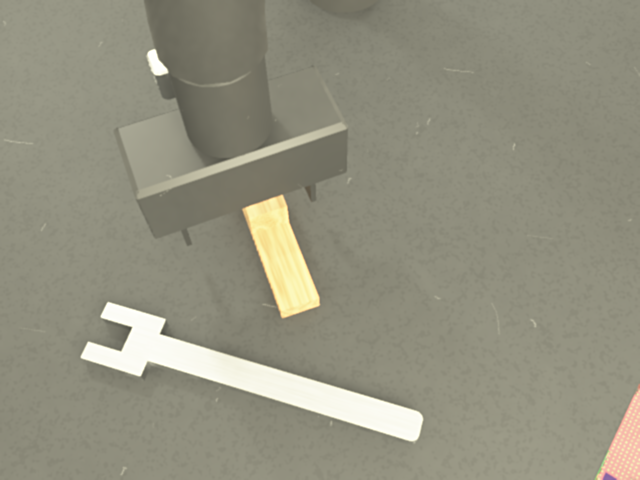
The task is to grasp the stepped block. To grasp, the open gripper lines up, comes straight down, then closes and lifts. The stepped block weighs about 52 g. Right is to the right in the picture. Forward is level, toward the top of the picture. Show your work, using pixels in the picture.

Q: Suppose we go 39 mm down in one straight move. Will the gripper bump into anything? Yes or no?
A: Path of the gripper's tip: [248, 212] to [253, 235]
Height above the table: 31 mm to -7 mm
After 33 mm, a finger hits the table at [307, 200].
Answer: Yes
